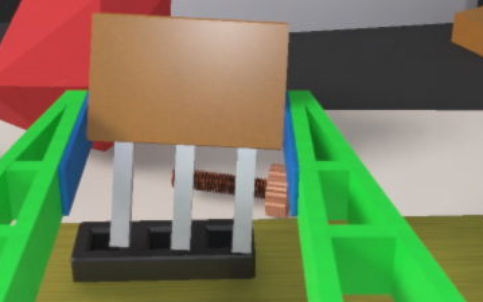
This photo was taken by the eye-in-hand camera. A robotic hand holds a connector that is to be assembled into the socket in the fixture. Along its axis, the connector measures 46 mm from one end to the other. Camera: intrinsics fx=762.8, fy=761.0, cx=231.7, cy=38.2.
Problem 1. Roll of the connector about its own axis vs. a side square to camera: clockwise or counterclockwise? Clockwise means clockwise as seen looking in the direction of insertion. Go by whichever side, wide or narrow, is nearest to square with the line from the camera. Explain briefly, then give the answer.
Across its lower end, its midline runs from [111, 243] to [250, 250]
Square to the camera, that would run from [110, 244] to [250, 249]
So it's rolled about 2° clockwise
So: clockwise

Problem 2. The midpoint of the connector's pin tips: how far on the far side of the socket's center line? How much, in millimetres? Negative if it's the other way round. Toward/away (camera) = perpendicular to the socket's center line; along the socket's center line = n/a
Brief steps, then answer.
Lower end at [180, 246], socket at [164, 237]
Gap along the axis ≈ 1.5 mm
Pushed straight in, it lands at [180, 253]
Its miss has a component of 16.4 px toward the camera
Scale that way ≈ 3.15 px/mm
Offset = 16.4 / 3.15 = 5.2 mm
So: -5.2

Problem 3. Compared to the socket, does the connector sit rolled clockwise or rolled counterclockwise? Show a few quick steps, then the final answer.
Across its lower end, its midline runs from [111, 243] to [250, 250]
Matched to the socket, that would run from [110, 244] to [250, 249]
So it's rolled about 2° clockwise
So: clockwise

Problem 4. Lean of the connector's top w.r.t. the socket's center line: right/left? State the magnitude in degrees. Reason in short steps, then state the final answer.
Lower end at [180, 246]
30 mm back along its center line: [188, 96]
If it were straight, that would be at [176, 113]
The difference has a component of 13.7 px right
At about 5.28 px/mm, that's 13.7 / 5.28 = 2.6 mm
Its top leans asin(2.6 / 30) = 5° that way, so its lower end points left
So: 5° right

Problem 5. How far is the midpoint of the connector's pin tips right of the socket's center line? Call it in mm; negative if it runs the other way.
3.1

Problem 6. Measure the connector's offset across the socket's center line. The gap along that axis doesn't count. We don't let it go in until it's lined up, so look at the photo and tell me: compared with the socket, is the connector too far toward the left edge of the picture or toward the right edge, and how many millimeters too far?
Toward the right edge, 3.1 mm

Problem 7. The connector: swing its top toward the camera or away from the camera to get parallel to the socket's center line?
toward

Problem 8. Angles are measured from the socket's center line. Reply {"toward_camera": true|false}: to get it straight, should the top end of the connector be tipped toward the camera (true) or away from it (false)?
{"toward_camera": true}
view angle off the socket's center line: 53°
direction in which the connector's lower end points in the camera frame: [-0.05, 1.00, 0.03]
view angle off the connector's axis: 73°
